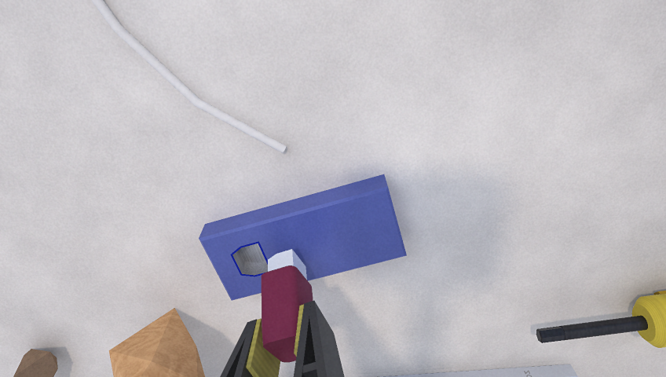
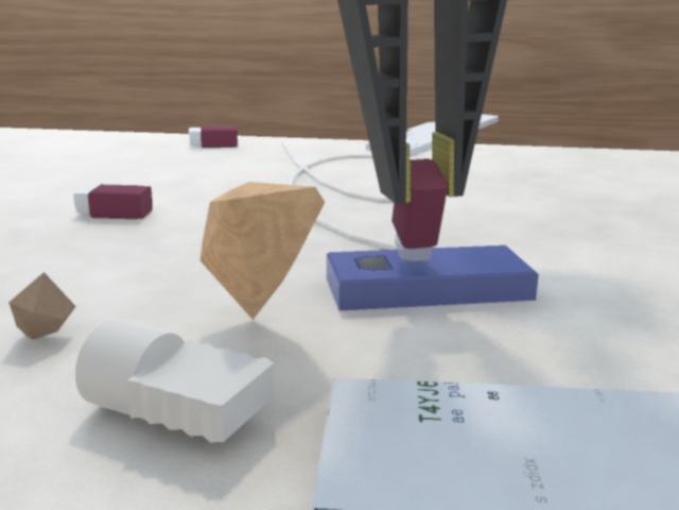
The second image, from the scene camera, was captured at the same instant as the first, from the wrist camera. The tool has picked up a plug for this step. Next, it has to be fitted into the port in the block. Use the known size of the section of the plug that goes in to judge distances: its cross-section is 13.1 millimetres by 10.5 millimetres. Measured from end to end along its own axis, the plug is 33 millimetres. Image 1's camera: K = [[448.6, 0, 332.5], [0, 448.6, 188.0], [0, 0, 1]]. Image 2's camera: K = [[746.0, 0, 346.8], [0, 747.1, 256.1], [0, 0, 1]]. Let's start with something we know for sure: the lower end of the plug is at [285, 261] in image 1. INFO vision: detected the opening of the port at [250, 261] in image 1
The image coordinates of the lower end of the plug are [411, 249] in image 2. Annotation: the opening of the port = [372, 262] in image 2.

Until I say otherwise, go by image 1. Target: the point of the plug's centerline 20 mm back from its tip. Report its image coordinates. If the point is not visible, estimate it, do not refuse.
[288, 311]
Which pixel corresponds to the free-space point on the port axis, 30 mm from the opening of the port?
[238, 317]
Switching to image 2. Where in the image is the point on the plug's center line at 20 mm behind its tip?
[418, 206]
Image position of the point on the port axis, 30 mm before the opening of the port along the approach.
[374, 183]
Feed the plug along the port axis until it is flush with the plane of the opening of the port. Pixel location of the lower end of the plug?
[410, 262]
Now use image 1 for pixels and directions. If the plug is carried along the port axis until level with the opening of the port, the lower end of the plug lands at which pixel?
[286, 253]
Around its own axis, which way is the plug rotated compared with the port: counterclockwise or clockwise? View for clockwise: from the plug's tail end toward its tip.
Counterclockwise
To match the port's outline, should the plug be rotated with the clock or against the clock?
with
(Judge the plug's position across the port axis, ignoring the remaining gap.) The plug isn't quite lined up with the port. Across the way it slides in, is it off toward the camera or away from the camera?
toward
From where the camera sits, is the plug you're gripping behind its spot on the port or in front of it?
In front
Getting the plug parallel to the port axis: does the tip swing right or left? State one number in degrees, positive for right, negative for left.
9
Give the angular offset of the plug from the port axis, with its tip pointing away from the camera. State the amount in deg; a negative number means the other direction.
-19
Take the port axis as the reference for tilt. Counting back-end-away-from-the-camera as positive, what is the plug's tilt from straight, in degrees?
19 degrees
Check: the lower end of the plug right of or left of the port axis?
Right
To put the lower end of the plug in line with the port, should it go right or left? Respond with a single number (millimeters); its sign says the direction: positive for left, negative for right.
12.9
